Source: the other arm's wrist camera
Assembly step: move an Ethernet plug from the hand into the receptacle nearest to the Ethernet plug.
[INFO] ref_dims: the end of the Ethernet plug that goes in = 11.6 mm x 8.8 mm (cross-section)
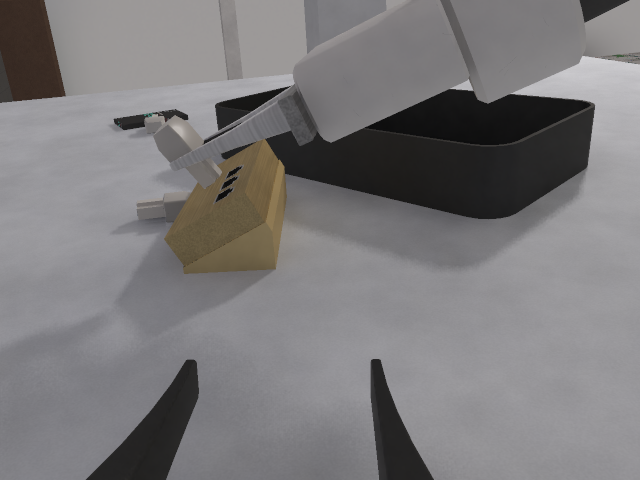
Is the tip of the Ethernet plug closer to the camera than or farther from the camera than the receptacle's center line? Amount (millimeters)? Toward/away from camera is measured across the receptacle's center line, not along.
Unclear from this view: probably between 3.0 mm closer and 8.0 mm farther. A closer look or another angle would help.
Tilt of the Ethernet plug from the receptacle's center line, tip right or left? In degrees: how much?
7° right
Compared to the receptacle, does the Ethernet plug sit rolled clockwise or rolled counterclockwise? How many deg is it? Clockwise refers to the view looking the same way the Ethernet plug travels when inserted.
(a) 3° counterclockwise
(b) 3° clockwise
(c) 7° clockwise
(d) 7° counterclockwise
c
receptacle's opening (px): [222, 195]
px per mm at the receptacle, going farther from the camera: 0.4
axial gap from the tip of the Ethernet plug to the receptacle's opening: 8.5 mm
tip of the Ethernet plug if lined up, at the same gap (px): [212, 180]
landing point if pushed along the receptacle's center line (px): [222, 195]
